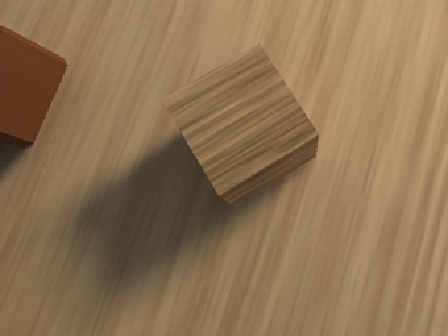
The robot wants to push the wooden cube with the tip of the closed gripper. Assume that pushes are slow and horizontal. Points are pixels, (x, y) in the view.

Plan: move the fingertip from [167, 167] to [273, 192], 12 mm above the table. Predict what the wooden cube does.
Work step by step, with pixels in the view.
In the view, it goes mostly right.
The center of mass is at [246, 130]. Projected to the push's height, it's at [249, 136].
The push's line passes below the center of mass.
Pushing right, below the center of mass, turns it counterclockwise.
Answer: It slides, and turns counterclockwise by about 35° (seen from above).
